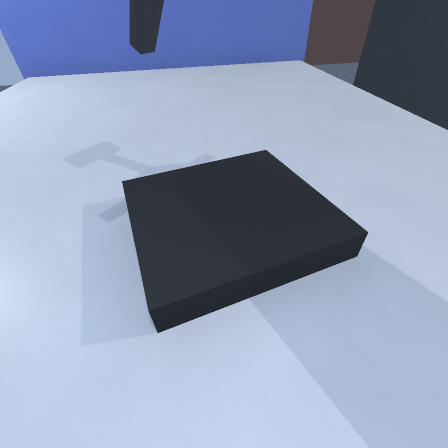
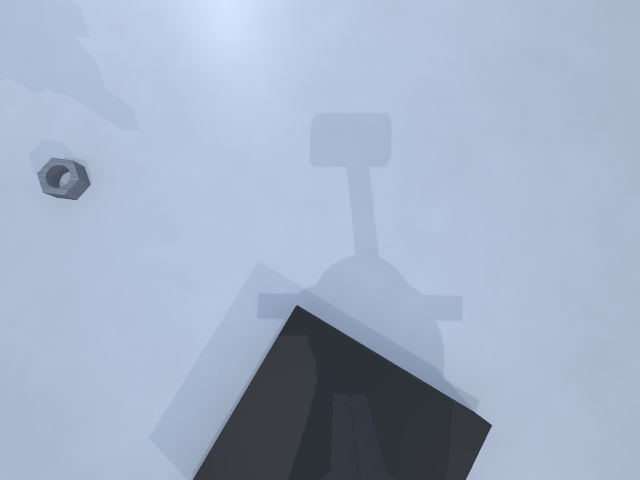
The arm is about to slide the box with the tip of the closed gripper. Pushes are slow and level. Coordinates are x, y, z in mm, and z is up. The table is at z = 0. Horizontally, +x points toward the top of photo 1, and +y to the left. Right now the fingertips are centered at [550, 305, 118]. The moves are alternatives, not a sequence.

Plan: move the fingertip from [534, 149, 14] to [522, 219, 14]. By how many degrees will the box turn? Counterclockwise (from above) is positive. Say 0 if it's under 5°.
0

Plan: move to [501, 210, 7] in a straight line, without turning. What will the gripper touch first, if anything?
The box

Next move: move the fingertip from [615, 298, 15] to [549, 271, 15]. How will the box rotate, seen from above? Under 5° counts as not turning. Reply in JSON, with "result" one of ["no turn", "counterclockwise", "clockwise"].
{"result": "no turn"}

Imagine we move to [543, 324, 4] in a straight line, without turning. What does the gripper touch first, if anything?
The box

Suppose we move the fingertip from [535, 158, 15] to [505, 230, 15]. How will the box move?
It slides, and turns clockwise by about 10° (seen from above).

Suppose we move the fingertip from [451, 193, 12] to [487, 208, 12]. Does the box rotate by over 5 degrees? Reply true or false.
true

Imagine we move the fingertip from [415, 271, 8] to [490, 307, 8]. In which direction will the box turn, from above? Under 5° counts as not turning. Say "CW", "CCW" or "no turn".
CW

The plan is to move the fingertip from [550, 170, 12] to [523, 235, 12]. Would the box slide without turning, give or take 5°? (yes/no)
yes

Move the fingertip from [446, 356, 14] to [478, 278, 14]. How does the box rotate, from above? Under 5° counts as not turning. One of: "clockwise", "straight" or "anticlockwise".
anticlockwise

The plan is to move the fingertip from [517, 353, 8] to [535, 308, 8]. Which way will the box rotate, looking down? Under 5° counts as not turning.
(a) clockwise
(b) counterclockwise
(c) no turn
a

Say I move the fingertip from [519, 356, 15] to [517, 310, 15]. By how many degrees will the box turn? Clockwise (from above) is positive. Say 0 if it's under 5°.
0

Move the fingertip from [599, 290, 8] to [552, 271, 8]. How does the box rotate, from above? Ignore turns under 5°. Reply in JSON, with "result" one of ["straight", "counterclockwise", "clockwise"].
{"result": "straight"}

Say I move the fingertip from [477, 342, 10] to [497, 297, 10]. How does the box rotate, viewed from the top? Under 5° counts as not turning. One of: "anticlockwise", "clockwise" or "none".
none

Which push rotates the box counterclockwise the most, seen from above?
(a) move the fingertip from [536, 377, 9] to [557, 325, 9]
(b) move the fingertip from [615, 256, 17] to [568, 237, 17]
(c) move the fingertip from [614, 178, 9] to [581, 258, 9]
(c)
